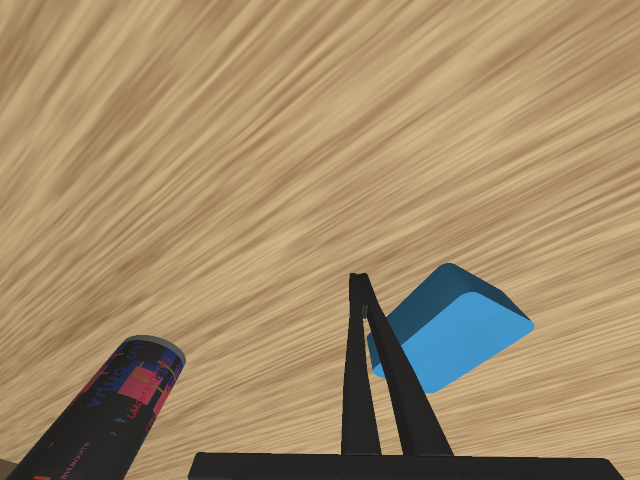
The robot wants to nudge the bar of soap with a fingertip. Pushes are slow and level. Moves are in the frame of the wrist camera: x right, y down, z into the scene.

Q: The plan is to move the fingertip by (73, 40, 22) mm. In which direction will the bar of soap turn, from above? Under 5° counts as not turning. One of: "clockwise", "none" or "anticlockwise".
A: clockwise

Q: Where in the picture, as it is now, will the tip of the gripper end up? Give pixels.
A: (451, 328)
